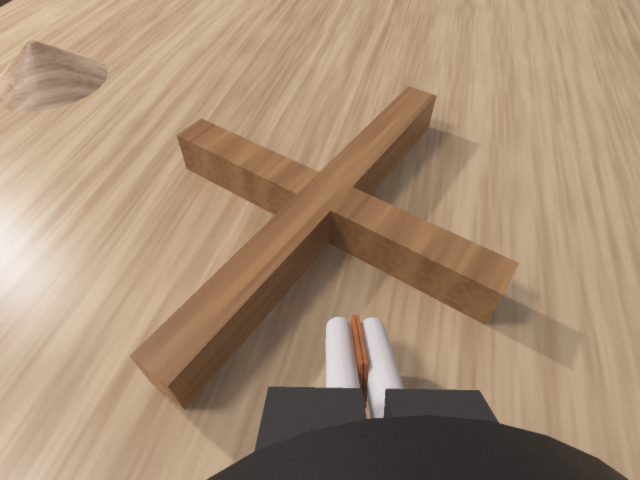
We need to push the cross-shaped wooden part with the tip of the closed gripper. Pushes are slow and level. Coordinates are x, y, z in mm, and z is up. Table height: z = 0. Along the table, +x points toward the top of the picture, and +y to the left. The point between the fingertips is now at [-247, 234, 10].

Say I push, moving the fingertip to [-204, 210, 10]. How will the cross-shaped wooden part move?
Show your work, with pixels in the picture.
The push goes from [354, 333] to [415, 223].
In the picture, it goes mostly up.
The center of mass is at [324, 207].
The push's line passes right of the center of mass.
Pushing up, right of the center of mass, turns it counterclockwise.
Answer: It slides, and turns counterclockwise by about 15° (seen from above).
